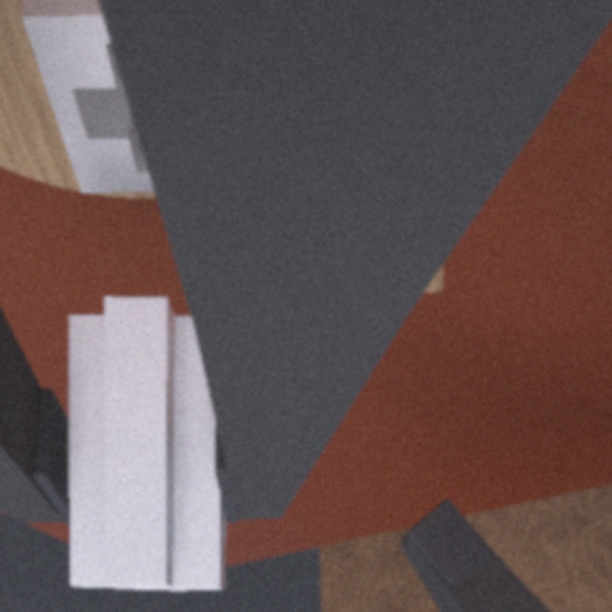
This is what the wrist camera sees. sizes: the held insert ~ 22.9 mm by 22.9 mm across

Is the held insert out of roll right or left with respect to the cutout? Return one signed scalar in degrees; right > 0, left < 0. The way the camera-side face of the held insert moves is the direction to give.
0.0

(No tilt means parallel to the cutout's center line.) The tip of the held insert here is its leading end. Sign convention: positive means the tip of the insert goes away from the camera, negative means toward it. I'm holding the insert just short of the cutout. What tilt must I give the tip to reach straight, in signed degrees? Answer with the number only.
17.1

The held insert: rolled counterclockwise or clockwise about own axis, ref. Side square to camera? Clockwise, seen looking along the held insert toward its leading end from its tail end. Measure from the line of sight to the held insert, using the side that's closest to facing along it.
Counterclockwise
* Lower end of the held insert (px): (151, 326)
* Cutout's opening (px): (150, 113)
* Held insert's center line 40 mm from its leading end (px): (150, 586)
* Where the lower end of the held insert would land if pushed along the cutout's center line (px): (157, 120)
